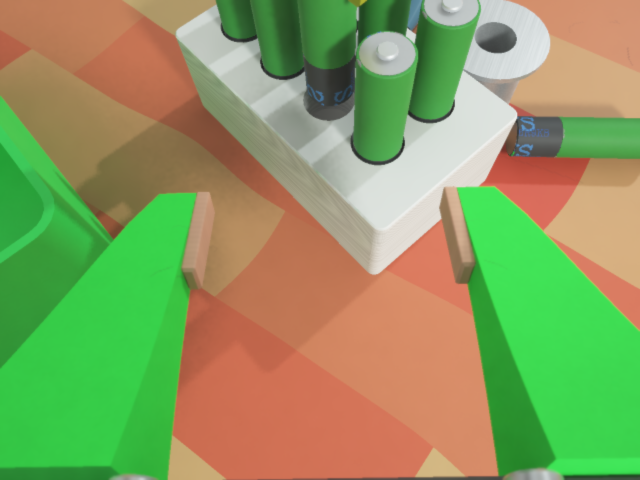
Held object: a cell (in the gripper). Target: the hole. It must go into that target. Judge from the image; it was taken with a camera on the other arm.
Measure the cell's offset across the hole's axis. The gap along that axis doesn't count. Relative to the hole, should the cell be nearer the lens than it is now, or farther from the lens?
Farther

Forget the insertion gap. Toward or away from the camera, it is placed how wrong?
Too much toward the camera

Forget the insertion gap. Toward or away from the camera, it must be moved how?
Away from the camera
